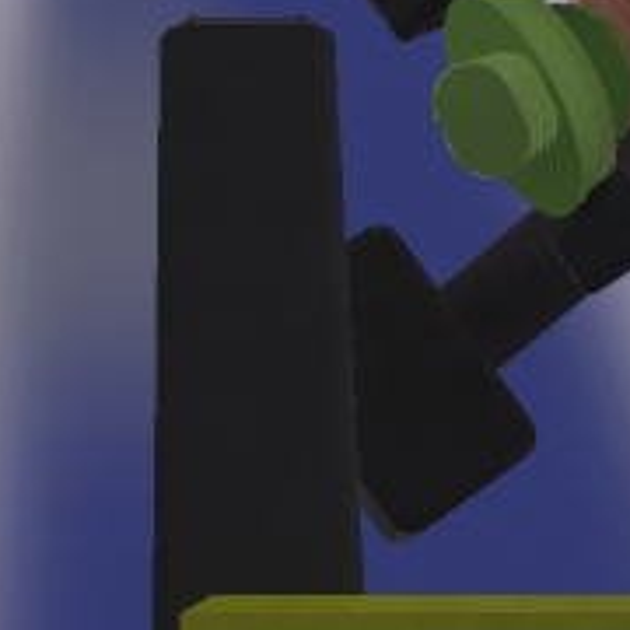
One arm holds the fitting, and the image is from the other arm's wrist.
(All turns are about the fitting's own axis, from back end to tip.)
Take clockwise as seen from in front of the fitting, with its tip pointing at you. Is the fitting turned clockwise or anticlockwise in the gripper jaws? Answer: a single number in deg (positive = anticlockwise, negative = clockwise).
-11

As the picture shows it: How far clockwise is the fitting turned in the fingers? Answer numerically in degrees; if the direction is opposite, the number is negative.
11

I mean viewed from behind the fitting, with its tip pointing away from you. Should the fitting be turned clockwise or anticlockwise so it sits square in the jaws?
clockwise

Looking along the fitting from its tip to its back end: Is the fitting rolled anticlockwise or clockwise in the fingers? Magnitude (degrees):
11 deg clockwise
